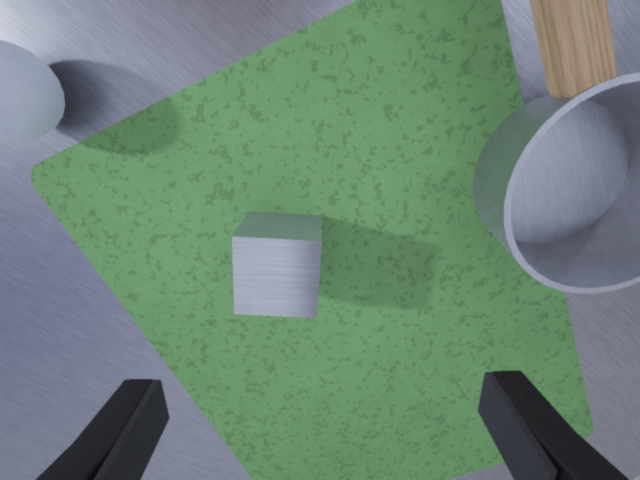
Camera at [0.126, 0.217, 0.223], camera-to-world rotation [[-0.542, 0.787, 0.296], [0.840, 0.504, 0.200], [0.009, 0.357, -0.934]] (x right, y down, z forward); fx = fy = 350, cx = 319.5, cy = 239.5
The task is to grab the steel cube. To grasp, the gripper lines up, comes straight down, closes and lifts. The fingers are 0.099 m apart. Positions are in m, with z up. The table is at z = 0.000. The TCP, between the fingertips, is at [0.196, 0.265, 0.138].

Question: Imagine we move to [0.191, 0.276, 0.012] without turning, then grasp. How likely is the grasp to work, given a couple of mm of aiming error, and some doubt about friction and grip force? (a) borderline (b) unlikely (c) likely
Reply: b
